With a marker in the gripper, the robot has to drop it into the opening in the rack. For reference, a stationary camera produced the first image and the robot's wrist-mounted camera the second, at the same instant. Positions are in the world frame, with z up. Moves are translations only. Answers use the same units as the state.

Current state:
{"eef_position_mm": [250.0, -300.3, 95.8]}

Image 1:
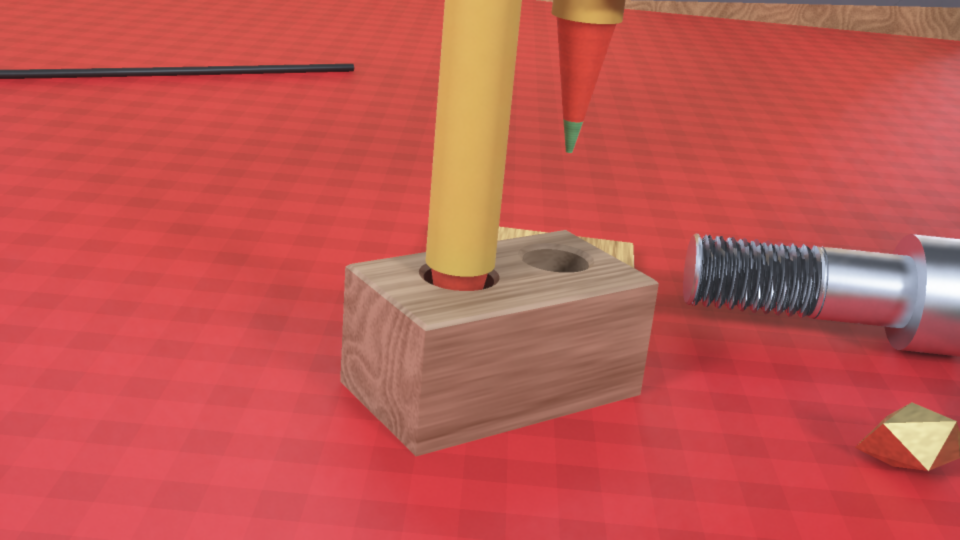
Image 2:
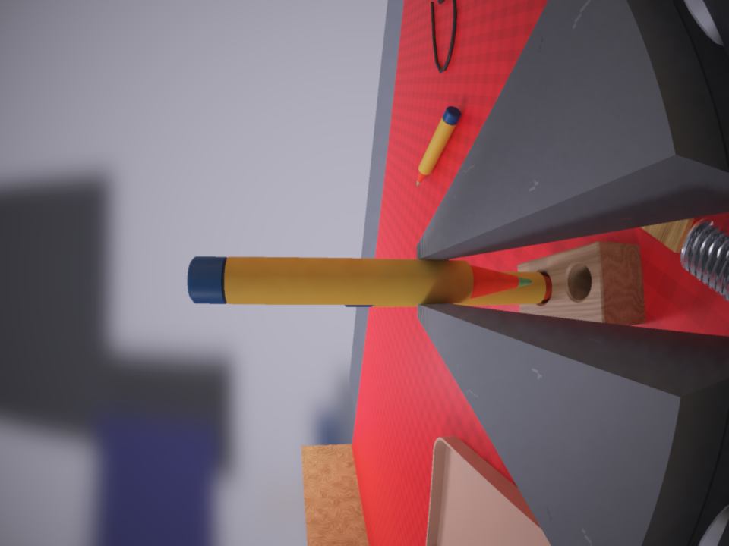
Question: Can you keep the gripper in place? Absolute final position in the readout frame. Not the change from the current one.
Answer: [250.0, -300.3, 95.8]

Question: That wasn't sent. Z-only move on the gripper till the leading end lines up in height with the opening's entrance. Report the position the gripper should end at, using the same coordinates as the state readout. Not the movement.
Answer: [250.0, -300.3, 70.4]
